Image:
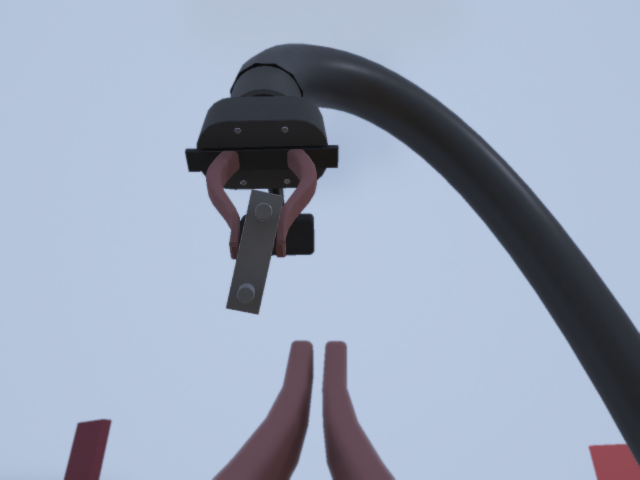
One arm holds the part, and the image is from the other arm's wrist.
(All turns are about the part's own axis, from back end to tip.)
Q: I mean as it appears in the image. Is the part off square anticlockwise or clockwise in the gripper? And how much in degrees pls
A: 14.4 deg clockwise
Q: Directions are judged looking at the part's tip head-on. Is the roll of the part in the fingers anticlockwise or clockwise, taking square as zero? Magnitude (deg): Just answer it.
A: 14.4 deg clockwise
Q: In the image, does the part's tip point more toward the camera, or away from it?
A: toward
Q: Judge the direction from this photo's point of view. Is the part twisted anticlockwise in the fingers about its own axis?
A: no
